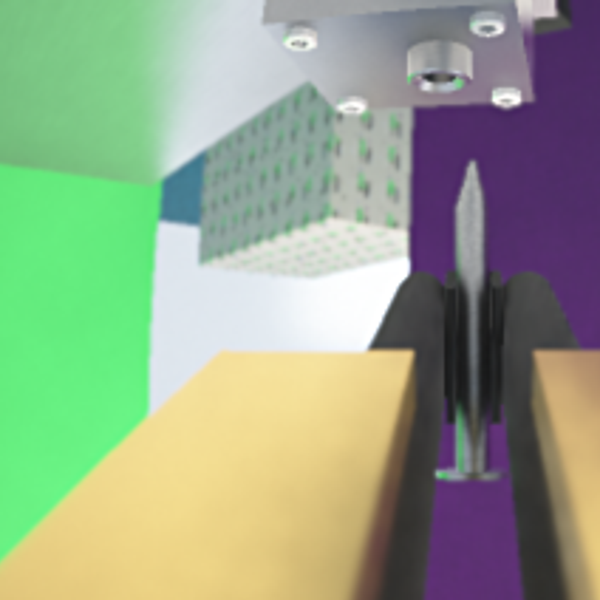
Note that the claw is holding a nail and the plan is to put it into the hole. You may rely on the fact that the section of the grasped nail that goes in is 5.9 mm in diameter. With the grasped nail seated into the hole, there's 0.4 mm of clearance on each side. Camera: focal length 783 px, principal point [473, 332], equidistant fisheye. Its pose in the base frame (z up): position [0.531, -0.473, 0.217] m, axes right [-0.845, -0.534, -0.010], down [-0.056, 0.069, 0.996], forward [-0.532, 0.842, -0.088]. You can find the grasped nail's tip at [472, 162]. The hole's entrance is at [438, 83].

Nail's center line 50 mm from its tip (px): [474, 439]
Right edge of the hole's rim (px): [456, 83]
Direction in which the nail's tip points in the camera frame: [0.00, -1.00, 0.09]
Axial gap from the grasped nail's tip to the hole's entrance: 15.9 mm
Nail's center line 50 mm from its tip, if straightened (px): [469, 439]
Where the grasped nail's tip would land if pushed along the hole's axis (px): [473, 83]

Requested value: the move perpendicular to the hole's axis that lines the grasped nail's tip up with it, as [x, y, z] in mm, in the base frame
[5.5, 3.6, 0.0]

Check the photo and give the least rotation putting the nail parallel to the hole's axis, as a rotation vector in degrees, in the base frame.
[-1, 1, 0]

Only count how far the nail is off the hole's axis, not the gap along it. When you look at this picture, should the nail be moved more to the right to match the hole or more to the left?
left

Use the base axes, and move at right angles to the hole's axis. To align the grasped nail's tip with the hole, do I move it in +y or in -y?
+y

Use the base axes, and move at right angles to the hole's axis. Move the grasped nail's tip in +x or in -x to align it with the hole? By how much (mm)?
+x, 5.5 mm
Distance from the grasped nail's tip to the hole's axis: 6.5 mm
